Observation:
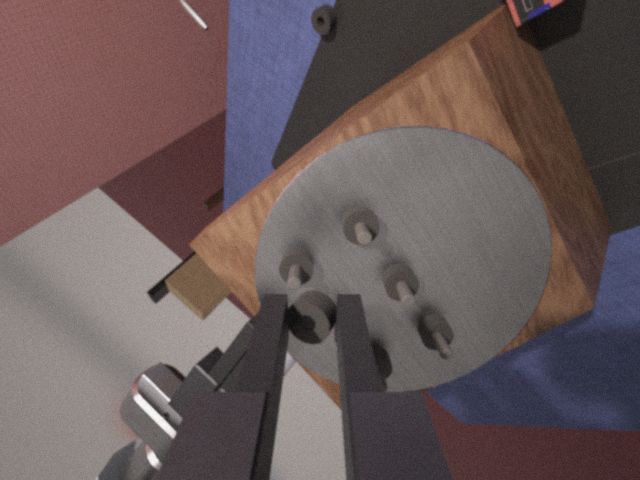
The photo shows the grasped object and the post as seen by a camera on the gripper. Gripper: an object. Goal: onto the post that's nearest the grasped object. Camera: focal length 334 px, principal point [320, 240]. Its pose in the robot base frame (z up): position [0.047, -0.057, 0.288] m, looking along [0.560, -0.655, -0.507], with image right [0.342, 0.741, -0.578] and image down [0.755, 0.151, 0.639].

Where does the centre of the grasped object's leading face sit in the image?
[316, 310]
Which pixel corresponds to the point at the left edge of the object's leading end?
[296, 304]
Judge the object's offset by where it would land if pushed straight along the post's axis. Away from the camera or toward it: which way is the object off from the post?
toward
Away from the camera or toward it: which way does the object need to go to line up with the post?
away
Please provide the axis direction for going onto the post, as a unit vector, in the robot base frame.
[0.25, -0.66, -0.71]
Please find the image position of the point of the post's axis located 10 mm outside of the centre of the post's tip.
[292, 293]
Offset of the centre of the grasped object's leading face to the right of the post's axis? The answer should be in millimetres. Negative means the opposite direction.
+12.6
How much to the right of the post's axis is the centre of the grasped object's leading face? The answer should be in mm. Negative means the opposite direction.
+12.6
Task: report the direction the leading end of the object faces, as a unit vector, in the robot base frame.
[0.38, -0.35, -0.86]
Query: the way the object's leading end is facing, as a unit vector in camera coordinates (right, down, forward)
[0.37, -0.32, 0.88]
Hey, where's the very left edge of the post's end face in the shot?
[288, 283]
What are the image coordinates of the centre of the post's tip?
[294, 284]
